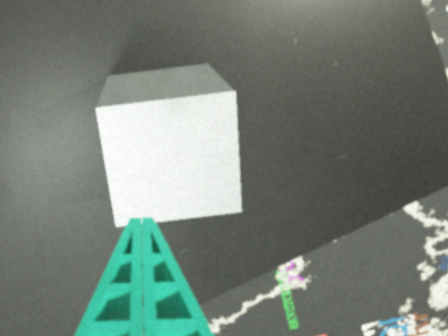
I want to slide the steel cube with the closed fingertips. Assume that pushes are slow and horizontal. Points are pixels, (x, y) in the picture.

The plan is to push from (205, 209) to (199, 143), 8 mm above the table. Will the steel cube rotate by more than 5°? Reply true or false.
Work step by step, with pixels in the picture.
In the picture, it goes mostly up.
The center of mass is at (166, 135). Projected to the push's height, it's at (163, 120).
The push's line passes right of the center of mass.
Pushing up, right of the center of mass, turns it counterclockwise.
Answer: true
